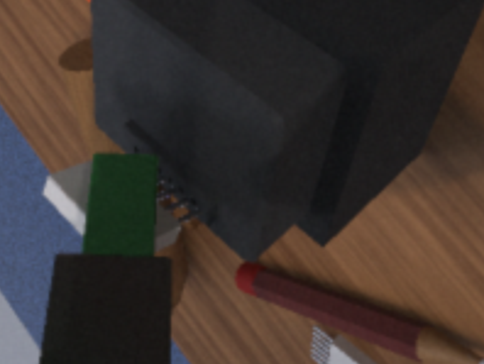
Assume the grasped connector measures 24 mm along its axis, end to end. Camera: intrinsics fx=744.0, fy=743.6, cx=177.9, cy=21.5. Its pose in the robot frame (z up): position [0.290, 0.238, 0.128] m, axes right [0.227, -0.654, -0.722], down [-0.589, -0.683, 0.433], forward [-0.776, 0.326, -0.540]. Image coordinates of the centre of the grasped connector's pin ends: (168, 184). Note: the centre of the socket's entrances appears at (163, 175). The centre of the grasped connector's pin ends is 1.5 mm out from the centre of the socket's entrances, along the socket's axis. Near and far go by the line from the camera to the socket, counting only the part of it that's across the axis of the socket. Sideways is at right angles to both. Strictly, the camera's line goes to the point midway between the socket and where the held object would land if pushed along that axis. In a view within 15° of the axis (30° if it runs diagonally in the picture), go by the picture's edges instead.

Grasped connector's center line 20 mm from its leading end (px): (96, 215)
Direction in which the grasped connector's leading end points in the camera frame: [0.66, -0.13, 0.74]
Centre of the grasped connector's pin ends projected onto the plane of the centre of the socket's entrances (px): (174, 180)
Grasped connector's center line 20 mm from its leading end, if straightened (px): (92, 242)
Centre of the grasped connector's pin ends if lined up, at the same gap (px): (158, 179)
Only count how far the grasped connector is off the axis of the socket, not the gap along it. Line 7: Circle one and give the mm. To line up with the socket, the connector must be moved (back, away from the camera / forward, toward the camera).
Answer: Back, away from the camera, 2.7 mm
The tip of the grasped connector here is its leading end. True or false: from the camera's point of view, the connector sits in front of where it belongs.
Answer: True
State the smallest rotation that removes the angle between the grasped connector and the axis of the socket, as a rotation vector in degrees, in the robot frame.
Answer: [6, -21, 0]
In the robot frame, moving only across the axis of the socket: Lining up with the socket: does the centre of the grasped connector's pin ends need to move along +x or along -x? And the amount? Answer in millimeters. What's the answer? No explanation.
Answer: -x, 2.2 mm
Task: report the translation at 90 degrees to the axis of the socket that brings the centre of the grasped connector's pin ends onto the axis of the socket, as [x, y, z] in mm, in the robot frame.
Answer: [-2.2, 2.7, 0.0]
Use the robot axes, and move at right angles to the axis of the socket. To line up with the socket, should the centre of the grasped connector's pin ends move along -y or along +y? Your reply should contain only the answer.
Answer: +y
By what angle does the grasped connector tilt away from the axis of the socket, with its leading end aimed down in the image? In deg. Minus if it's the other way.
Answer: 10
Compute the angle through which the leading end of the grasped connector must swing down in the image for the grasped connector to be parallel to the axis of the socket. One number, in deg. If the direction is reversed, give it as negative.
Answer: -10
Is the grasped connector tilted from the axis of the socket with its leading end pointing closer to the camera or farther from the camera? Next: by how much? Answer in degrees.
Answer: Farther, 19 deg
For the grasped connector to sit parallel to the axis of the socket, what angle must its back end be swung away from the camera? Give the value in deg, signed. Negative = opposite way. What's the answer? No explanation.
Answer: 19
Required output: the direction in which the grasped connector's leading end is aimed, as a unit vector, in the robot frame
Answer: [-0.35, -0.10, -0.93]
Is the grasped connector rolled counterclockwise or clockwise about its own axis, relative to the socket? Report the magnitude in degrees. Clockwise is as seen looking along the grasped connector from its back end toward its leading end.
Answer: 0 deg
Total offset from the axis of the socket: 3.5 mm
